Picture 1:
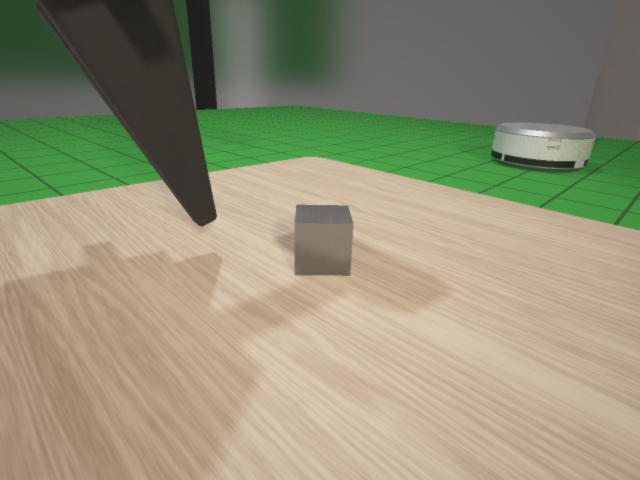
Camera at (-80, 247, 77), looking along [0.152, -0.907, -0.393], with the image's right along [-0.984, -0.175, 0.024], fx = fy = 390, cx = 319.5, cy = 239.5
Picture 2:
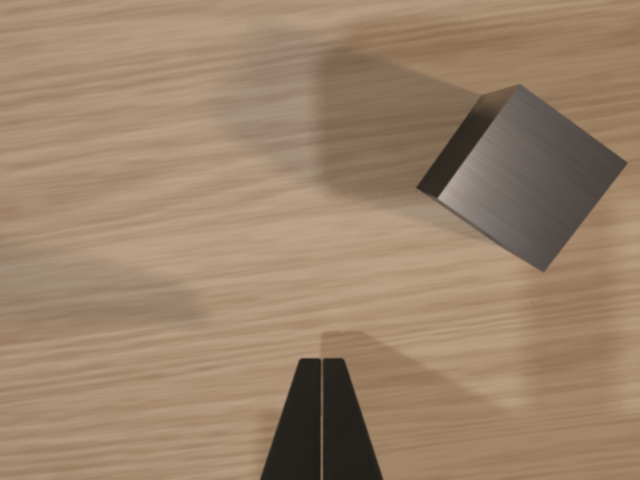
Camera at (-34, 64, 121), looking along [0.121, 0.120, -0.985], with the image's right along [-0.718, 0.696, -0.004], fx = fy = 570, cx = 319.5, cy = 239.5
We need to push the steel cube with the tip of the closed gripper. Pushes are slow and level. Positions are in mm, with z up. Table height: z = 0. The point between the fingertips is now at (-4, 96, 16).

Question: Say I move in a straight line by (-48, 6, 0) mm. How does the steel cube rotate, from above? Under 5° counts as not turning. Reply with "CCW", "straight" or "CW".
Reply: CCW
